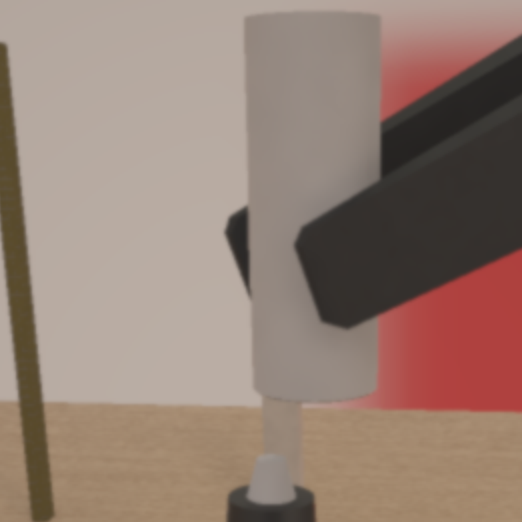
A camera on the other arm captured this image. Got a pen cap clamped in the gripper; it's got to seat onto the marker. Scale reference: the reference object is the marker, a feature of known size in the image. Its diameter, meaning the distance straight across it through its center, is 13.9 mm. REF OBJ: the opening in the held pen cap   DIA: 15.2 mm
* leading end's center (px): (315, 388)
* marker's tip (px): (271, 458)
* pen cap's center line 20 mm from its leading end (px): (314, 240)
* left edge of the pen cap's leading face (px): (253, 389)
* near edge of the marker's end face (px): (271, 462)
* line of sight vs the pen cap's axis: 76°
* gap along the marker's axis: 10 mm
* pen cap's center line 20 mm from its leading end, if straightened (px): (317, 240)
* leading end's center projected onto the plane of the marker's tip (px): (314, 460)
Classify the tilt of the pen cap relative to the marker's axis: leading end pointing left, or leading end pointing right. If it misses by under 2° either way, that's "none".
none
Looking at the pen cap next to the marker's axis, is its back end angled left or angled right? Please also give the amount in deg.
1° left
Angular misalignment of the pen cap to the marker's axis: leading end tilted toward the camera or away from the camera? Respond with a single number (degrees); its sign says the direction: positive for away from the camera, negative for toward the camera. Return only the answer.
0
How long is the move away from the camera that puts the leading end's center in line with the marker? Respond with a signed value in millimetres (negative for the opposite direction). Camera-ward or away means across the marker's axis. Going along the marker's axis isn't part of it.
+1
